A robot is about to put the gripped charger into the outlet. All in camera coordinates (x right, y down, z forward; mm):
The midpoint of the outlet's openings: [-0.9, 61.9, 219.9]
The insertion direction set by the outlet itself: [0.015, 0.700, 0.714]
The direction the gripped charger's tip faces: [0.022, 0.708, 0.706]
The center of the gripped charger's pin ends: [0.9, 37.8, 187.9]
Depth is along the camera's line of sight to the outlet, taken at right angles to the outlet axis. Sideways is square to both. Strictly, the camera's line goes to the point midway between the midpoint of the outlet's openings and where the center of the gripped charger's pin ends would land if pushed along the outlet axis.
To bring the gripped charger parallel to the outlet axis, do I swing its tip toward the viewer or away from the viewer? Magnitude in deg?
Away, 1°

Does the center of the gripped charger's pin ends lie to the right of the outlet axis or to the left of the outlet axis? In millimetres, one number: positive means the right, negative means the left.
+2.3

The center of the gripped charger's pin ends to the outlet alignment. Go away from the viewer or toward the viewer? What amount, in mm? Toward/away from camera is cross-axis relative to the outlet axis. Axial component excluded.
Away, 5.3 mm

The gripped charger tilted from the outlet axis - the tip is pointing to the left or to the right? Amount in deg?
0°
